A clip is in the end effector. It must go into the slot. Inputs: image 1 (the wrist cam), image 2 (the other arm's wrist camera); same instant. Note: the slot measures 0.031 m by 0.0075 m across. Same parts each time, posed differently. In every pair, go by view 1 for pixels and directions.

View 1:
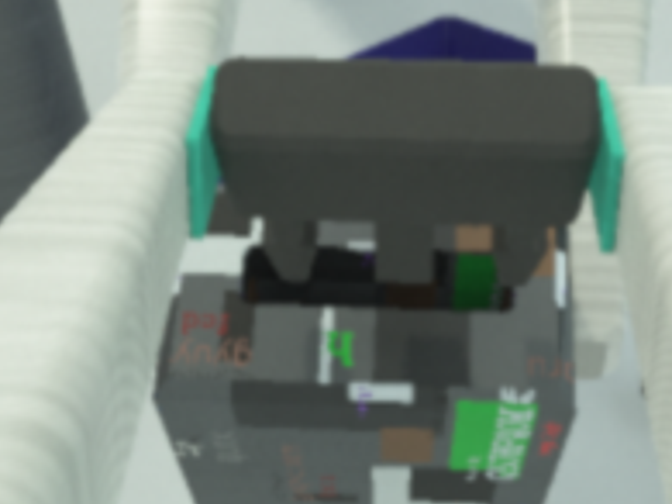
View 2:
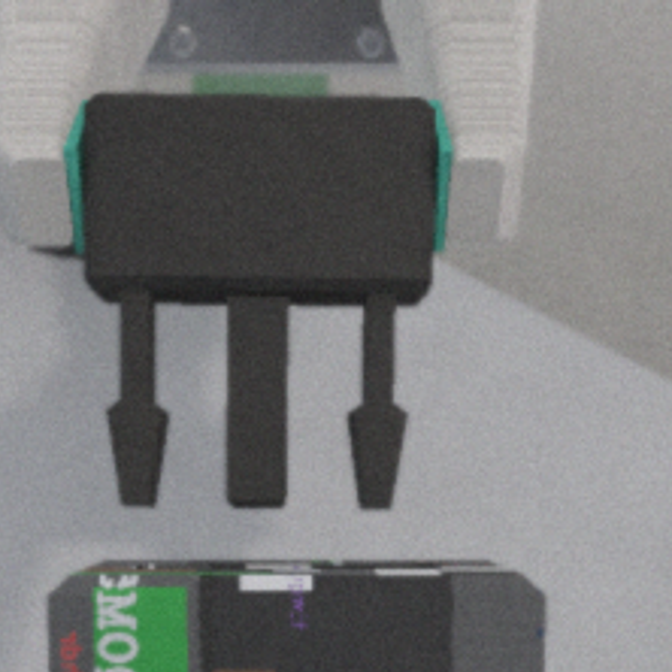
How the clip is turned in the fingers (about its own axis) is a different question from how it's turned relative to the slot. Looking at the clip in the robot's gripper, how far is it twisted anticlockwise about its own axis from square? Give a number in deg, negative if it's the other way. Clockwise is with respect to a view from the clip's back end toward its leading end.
0
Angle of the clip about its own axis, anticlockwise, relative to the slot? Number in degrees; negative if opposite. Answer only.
0
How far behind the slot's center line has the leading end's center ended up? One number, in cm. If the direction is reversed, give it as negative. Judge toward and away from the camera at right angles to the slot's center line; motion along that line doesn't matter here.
0.0
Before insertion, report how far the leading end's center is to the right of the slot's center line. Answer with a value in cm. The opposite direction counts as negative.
0.3
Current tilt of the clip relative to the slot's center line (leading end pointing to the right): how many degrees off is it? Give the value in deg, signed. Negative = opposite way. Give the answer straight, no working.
1
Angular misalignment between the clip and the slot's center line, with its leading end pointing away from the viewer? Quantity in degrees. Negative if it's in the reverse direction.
4

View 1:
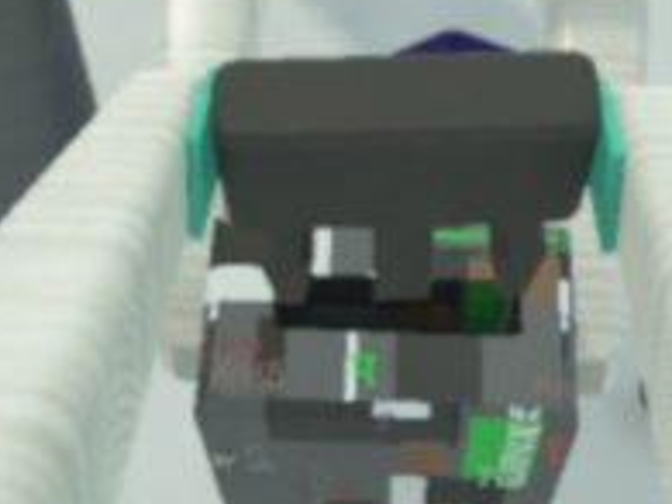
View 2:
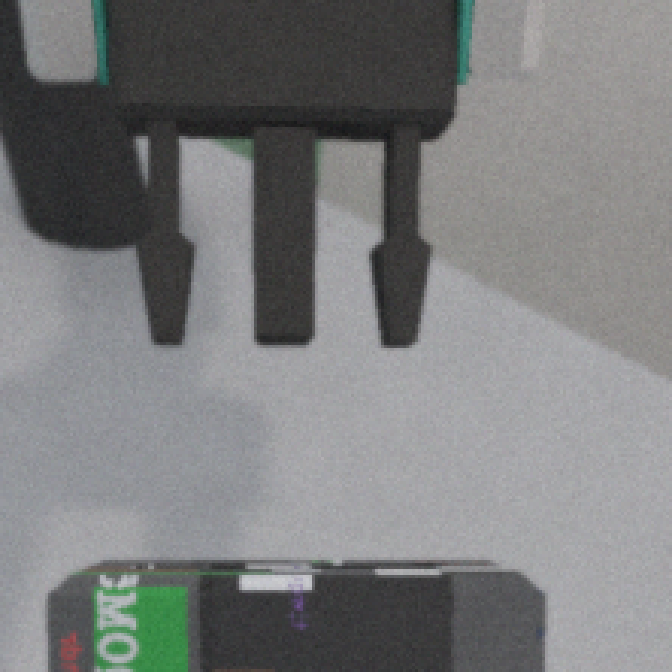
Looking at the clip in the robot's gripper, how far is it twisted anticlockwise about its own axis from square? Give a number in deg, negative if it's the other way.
4
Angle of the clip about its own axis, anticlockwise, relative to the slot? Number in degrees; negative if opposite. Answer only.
4
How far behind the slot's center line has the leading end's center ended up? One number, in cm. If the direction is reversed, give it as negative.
-0.6
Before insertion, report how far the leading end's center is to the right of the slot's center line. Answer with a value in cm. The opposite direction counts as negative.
0.0
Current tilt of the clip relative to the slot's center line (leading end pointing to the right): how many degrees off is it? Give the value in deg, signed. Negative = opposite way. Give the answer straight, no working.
0
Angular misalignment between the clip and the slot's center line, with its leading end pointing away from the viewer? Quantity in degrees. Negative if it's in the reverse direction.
0

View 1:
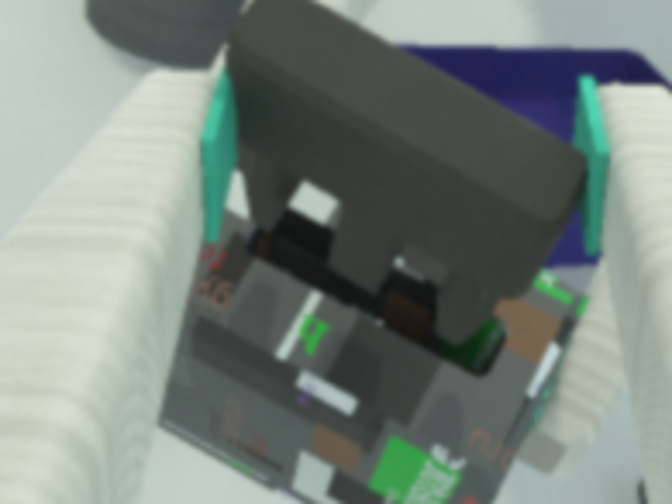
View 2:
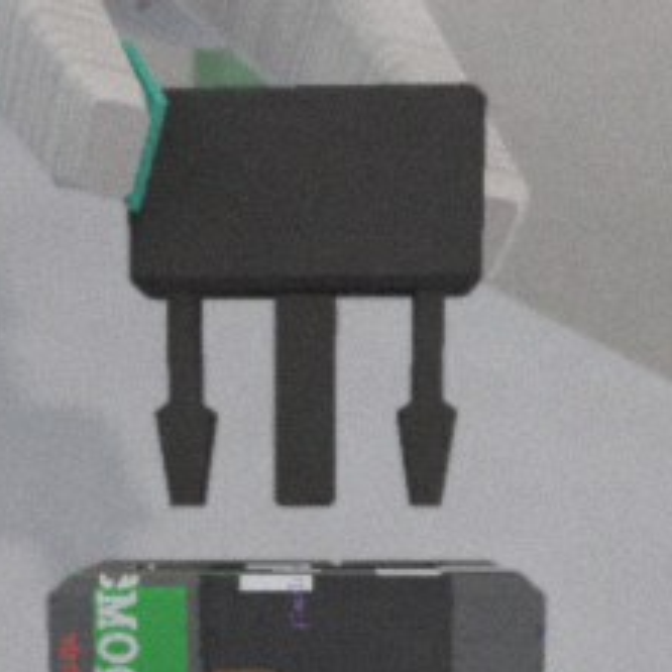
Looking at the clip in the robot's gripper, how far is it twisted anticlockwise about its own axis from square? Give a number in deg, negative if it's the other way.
-28
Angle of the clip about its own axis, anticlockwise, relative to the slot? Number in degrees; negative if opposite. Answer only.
-3
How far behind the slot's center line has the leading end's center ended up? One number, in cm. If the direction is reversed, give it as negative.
0.0
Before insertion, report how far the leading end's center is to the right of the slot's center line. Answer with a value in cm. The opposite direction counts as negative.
-0.2
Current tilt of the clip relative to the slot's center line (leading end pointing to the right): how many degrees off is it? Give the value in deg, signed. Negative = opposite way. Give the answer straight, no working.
0
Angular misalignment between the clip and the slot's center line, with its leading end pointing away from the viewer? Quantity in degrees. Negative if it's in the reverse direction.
0

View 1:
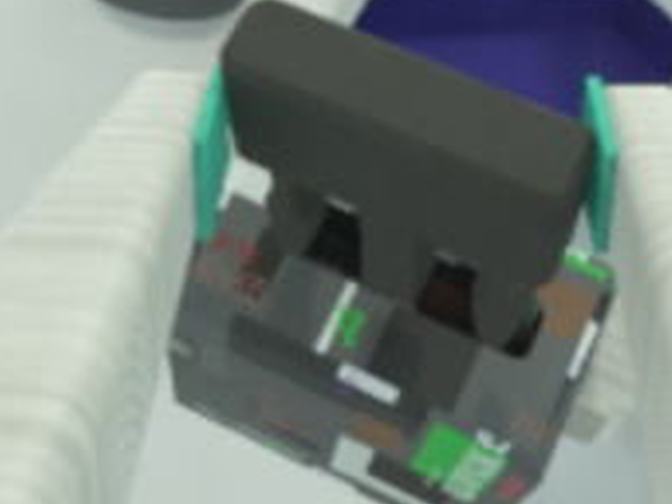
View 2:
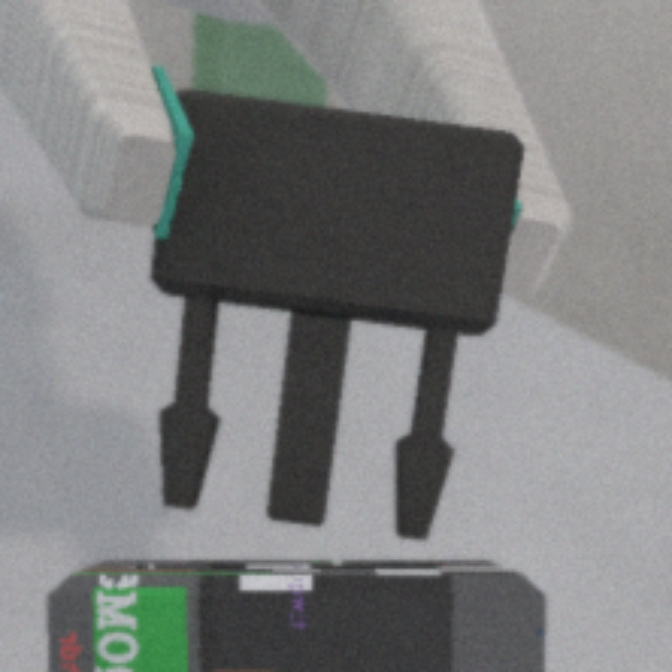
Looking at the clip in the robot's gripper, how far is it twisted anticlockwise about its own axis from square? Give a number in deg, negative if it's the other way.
-24
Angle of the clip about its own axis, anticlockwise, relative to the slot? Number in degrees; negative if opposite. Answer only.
-2
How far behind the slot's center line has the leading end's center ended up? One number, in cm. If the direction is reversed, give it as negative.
-0.2
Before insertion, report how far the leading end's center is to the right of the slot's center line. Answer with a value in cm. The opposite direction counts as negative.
-0.1
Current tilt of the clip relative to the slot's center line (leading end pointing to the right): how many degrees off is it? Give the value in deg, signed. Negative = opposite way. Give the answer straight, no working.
7
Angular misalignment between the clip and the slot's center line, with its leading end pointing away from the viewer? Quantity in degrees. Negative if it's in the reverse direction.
-4

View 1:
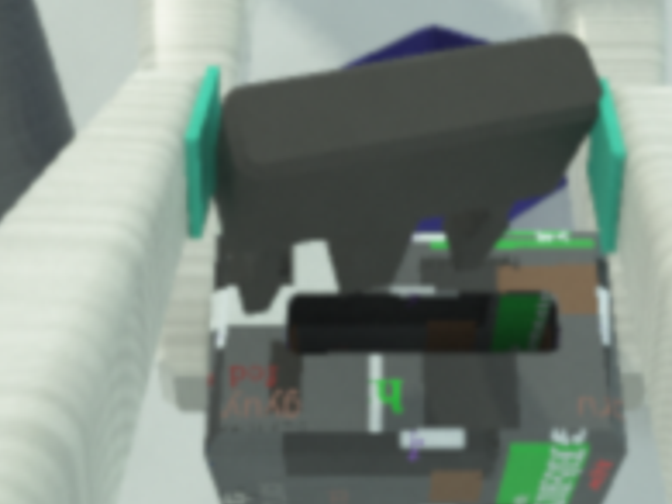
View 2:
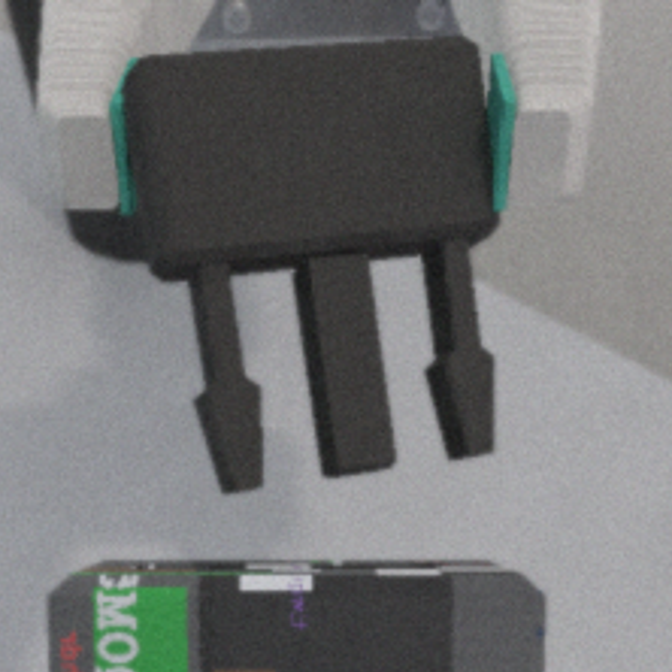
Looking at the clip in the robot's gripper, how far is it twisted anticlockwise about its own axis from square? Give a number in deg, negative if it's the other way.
18
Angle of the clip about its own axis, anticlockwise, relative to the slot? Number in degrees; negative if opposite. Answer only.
15
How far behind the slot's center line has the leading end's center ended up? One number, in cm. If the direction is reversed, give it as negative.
0.3
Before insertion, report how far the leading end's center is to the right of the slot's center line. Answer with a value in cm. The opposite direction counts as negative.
-0.7
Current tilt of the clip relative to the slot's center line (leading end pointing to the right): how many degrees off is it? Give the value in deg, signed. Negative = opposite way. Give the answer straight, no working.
-9
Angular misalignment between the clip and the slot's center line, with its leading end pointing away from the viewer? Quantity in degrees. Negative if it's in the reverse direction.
2
